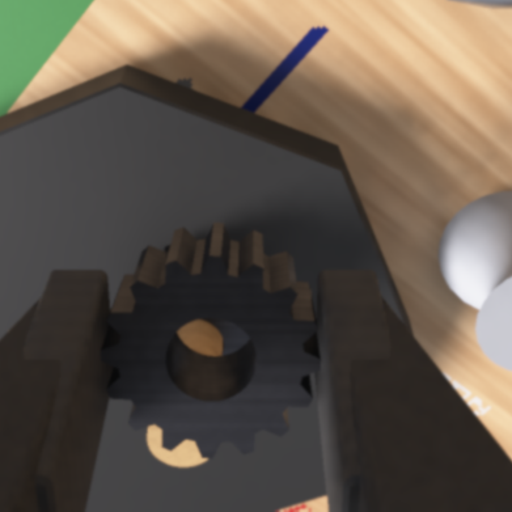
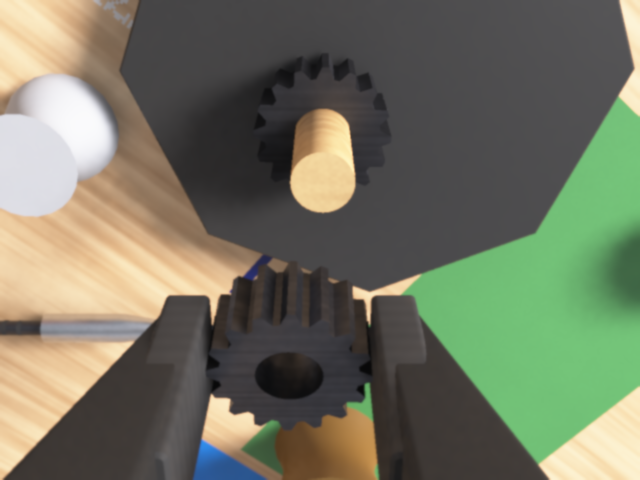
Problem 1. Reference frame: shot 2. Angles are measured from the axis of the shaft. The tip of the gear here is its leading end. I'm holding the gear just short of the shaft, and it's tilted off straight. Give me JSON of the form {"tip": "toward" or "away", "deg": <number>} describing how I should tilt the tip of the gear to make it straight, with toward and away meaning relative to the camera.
{"tip": "away", "deg": 10}
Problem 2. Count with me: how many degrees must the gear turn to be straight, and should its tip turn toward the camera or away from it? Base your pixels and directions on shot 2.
10 degrees, away from the camera.
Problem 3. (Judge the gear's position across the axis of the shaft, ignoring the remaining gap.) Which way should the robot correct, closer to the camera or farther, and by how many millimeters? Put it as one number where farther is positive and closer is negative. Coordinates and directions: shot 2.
-22.5 mm
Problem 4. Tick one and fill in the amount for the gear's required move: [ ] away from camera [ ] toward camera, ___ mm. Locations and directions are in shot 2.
Toward camera, 22.5 mm
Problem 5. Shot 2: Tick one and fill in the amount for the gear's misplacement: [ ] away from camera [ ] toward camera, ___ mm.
Away from camera, 22.5 mm
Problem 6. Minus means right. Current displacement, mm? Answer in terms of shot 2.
4.1 mm
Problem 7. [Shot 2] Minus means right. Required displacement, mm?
-4.1 mm
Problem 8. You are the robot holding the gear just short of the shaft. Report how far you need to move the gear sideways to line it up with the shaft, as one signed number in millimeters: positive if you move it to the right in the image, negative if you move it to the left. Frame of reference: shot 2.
+4.1 mm
